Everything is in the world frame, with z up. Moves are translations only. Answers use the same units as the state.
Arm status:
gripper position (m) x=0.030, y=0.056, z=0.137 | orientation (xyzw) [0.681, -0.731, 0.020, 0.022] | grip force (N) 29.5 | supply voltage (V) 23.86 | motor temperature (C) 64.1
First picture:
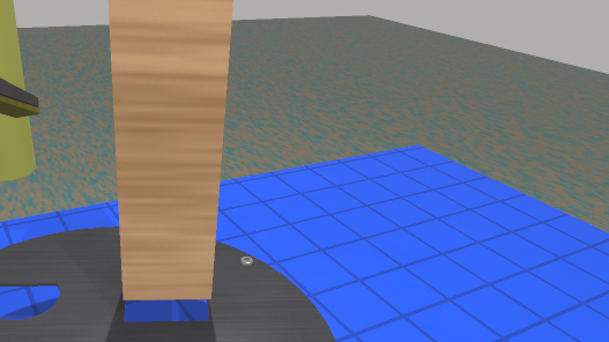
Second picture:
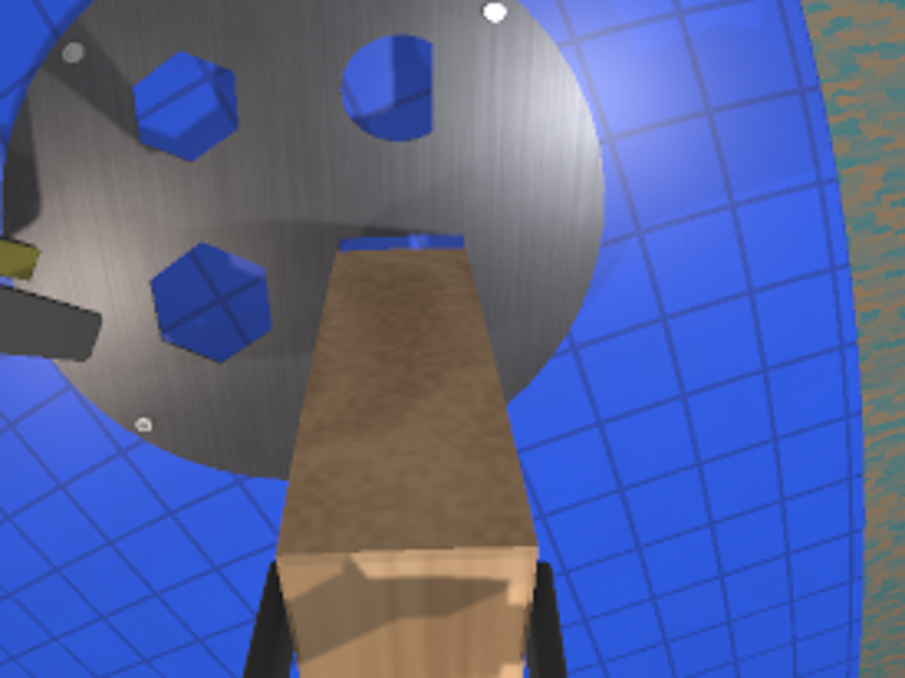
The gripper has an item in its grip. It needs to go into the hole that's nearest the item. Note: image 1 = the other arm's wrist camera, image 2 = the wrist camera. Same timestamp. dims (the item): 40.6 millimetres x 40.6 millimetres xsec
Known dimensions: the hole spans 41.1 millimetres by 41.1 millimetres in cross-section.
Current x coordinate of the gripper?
0.030
